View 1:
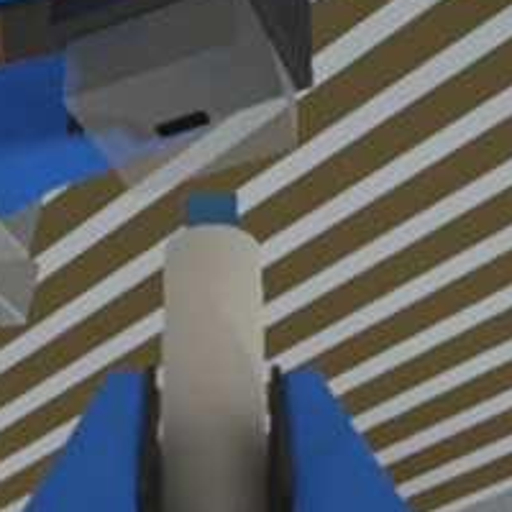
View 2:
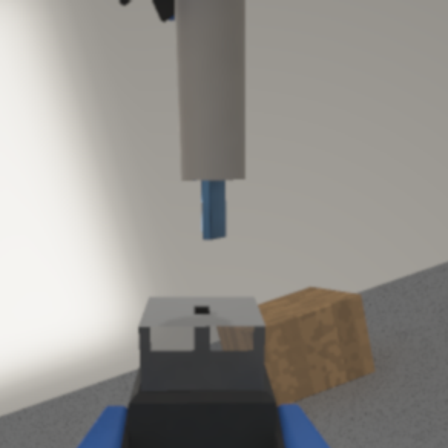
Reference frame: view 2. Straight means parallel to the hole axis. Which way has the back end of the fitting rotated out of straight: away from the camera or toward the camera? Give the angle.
Away from the camera, 2°
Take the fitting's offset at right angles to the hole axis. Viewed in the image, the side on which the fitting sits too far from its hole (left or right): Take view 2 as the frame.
Right
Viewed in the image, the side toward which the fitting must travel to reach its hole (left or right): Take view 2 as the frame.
Left
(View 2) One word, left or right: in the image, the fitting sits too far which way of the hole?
right
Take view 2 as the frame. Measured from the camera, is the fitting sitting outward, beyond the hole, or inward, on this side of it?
Outward
